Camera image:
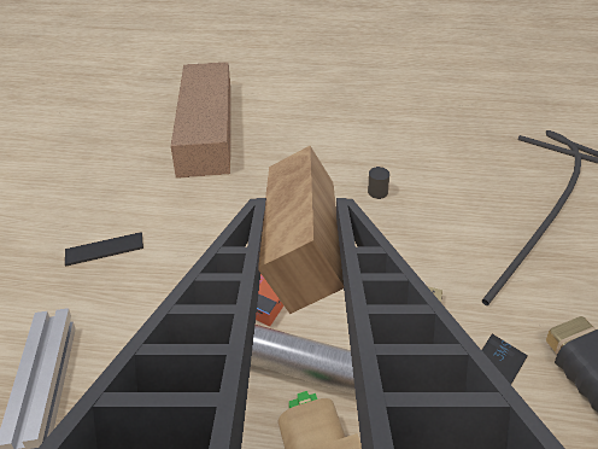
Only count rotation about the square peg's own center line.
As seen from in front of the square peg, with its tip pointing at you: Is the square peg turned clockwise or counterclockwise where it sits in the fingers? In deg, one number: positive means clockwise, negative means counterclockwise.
30
